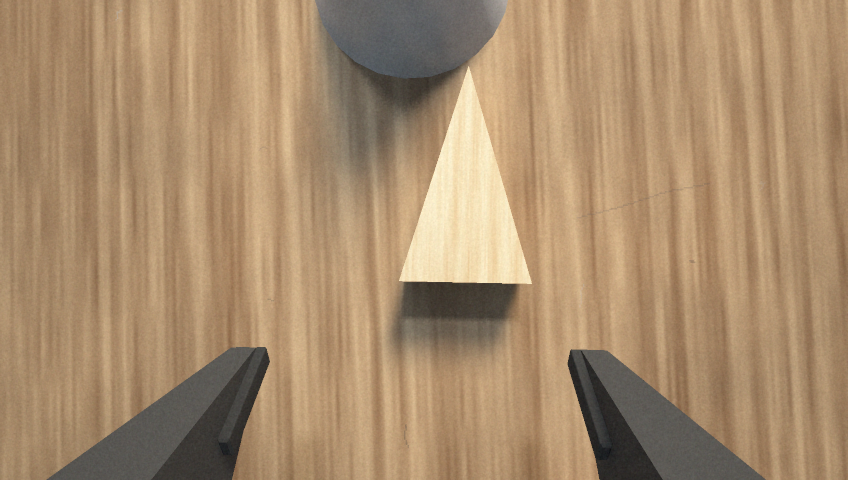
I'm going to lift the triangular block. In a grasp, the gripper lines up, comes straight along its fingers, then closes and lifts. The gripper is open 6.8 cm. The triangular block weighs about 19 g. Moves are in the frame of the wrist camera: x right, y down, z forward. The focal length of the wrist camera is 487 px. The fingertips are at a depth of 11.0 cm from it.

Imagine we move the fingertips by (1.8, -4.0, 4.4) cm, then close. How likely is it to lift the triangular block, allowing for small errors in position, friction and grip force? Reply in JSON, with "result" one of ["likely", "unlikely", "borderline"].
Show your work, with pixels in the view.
Open fingertips: (370, 195) and (584, 194)
Their height above the table: 1.9 cm
Way in: clear.
The fingers overlap it by 0.5 cm from their tips.
Width at the pads: 2.7 cm
Once gripped, the pads press on it about 20° from head-on.
Weight: about 19 g
Center of mass: (464, 212)
The pads can hold that.
Answer: {"result": "likely"}

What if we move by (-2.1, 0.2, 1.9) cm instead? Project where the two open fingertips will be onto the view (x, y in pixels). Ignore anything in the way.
(214, 344) and (469, 346)
